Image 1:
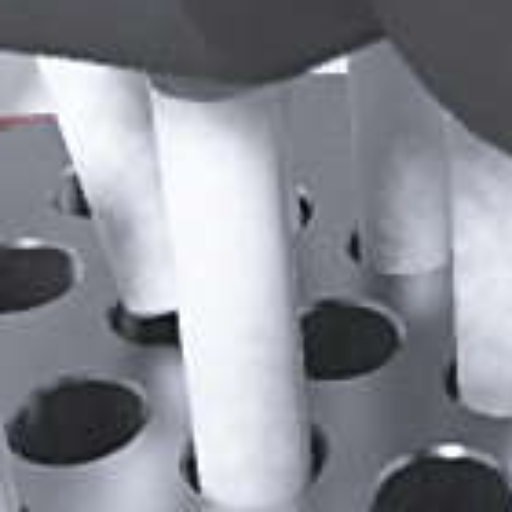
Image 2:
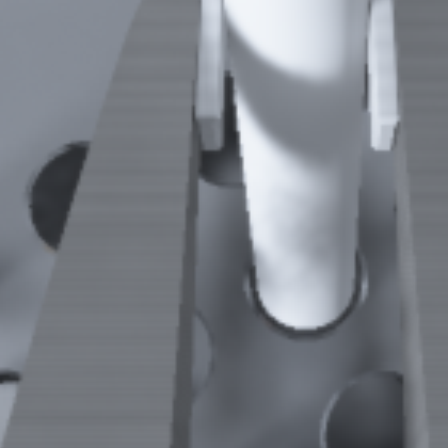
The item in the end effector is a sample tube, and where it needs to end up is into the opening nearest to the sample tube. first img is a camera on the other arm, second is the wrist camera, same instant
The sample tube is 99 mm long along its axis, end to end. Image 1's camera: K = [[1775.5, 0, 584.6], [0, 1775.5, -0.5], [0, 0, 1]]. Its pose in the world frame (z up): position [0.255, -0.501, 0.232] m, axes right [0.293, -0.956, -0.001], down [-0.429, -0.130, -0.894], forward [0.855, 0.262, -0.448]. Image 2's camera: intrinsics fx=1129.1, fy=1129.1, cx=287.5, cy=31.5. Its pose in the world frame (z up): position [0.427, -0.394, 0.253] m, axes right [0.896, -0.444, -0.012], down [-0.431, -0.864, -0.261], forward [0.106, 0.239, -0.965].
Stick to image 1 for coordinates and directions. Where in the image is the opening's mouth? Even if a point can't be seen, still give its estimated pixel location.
[173, 305]
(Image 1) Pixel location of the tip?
[176, 295]
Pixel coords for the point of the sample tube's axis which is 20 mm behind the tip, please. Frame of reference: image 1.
[129, 162]
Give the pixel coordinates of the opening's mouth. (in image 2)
[306, 277]
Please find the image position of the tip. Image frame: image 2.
[305, 284]
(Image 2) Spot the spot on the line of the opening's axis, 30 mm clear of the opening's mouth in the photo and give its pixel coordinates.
[306, 264]
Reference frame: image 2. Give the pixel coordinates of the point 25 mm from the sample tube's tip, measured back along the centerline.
[303, 205]
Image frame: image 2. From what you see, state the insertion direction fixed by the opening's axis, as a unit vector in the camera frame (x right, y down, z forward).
[0.01, 0.26, 0.97]
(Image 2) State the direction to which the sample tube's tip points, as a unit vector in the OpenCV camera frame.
[0.03, 0.59, 0.81]
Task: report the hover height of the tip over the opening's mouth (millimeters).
2
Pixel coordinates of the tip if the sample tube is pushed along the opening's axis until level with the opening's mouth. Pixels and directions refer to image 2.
[305, 285]
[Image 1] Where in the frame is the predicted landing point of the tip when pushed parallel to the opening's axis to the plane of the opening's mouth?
[178, 309]
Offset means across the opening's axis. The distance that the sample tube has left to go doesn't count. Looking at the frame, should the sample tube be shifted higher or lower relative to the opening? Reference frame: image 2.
Higher
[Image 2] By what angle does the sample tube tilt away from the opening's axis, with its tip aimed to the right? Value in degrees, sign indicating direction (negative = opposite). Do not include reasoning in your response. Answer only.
0.9
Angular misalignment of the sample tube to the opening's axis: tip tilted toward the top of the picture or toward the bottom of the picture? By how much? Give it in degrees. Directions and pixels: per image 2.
20.8° down
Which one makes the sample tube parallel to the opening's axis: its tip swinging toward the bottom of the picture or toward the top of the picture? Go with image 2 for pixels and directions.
up
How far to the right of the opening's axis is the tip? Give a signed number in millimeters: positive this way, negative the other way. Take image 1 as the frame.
1
